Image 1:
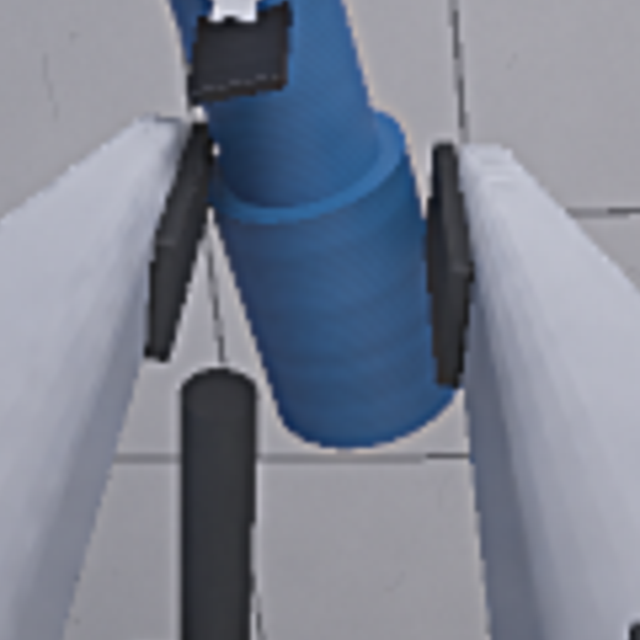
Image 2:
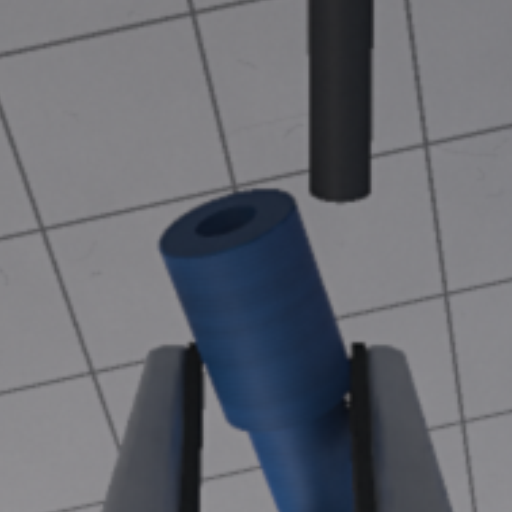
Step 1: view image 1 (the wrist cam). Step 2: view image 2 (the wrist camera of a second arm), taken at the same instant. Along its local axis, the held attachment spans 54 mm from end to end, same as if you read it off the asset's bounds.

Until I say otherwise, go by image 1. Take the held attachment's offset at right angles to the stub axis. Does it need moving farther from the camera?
Yes.
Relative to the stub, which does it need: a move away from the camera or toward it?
away
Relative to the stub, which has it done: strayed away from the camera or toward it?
toward
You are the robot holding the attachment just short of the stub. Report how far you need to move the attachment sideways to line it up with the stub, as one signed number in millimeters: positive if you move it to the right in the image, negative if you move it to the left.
-12.6 mm
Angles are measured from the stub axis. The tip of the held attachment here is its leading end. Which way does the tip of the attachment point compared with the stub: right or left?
Right
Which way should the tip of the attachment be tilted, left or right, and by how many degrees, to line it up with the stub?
Left, 17 degrees
